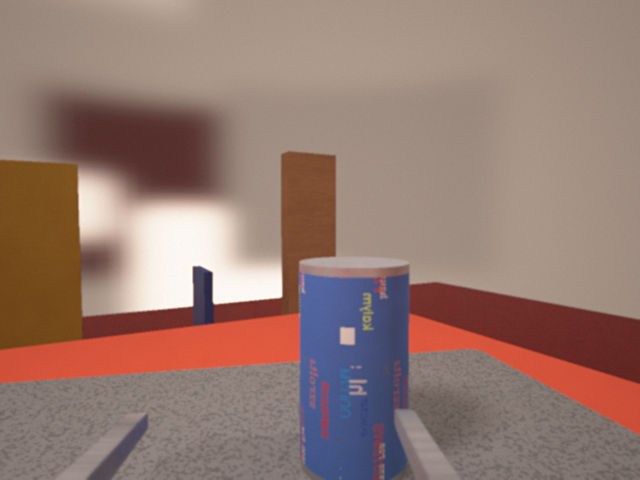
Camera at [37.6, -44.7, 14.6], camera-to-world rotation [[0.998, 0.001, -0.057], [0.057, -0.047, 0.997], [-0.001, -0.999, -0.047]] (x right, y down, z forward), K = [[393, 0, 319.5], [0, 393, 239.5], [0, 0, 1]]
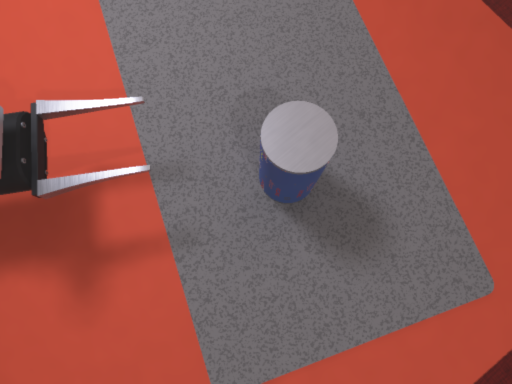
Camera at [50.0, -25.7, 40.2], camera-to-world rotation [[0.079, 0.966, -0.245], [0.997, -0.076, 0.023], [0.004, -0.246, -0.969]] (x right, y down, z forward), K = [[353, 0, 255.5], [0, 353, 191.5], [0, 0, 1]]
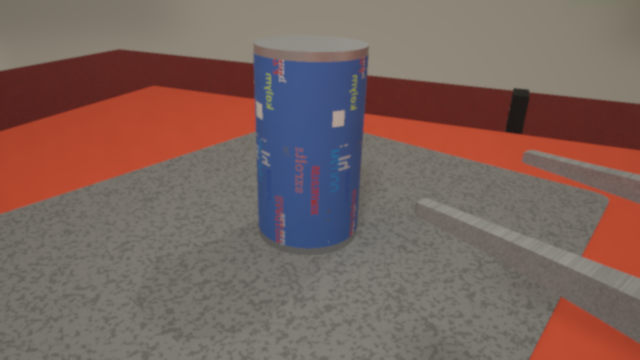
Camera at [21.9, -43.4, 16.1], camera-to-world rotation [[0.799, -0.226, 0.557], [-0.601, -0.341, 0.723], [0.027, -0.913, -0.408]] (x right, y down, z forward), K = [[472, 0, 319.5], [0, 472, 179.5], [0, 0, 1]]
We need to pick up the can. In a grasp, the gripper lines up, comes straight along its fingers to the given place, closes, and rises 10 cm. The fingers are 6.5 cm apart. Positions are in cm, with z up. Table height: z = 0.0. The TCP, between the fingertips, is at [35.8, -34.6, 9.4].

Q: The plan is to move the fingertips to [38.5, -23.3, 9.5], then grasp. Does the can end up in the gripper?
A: No

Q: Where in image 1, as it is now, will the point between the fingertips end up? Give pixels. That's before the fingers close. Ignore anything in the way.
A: [357, 315]

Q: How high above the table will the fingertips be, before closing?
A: 9.5 cm
